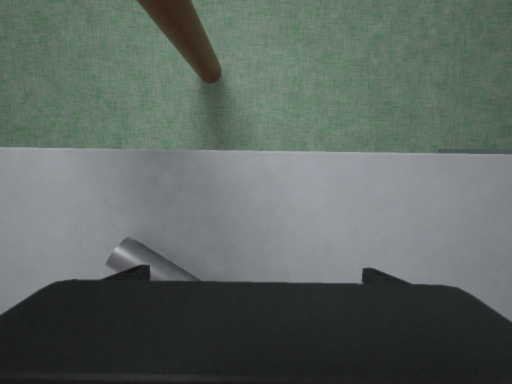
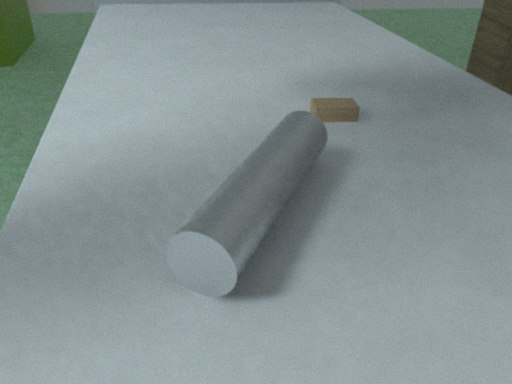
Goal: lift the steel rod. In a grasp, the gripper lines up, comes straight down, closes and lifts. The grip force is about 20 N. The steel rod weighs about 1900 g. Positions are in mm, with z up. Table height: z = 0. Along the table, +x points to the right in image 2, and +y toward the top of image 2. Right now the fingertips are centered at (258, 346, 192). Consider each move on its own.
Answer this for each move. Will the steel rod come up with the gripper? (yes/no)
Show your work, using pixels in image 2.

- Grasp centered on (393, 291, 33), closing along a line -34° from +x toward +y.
Open fingertips: (212, 139) and (347, 183)
Their height above the table: 33 mm
Way in: clear.
The fingers overlap it by 9 mm from their tips.
They meet a corner or a slope.
That's too steep for friction to hold.
Answer: no

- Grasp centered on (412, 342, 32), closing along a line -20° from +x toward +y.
Open fingertips: (232, 119) and (367, 142)
Their height above the table: 32 mm
Way in: clear.
The fingers overlap it by 9 mm from their tips.
They meet a corner or a slope.
That's too steep for friction to hold.
Answer: no
